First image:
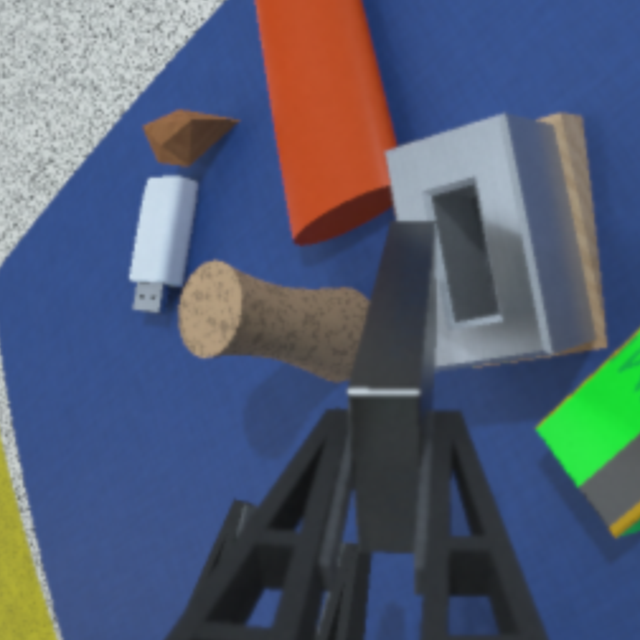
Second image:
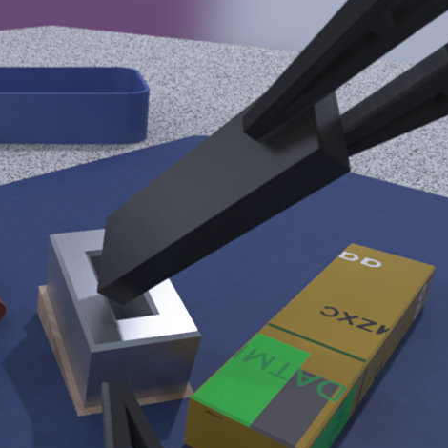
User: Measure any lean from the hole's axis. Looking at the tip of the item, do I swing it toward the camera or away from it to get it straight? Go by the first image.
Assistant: Toward
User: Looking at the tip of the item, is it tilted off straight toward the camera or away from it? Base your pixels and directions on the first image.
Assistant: Away
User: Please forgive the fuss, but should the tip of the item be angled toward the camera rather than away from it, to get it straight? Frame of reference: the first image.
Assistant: Yes
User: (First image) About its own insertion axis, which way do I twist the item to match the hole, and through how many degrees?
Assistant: Counterclockwise, through 17 degrees.
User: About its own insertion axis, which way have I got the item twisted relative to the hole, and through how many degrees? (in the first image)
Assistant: Clockwise, through 17 degrees.
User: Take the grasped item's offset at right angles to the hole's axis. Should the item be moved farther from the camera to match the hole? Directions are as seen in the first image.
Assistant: No
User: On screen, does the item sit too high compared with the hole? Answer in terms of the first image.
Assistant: No
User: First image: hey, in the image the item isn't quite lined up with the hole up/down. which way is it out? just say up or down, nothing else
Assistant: down
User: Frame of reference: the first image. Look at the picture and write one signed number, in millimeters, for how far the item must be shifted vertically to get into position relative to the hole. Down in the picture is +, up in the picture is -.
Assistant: -4 mm
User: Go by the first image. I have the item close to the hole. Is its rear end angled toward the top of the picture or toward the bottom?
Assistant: Bottom
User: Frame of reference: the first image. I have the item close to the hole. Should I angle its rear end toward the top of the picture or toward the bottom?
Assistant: Top
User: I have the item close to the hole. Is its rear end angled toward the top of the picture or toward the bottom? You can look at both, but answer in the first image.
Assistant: Bottom
